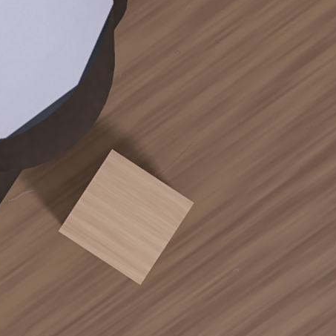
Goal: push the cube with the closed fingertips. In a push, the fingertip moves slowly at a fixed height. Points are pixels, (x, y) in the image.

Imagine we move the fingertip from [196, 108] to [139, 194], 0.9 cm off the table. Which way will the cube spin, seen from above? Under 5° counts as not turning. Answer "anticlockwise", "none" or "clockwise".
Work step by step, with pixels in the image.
In the image, it goes mostly down.
The center of mass is at [125, 217].
The push's line passes through the center of mass.
Pushing down, through the center of mass, slides it with almost no turn.
Answer: none
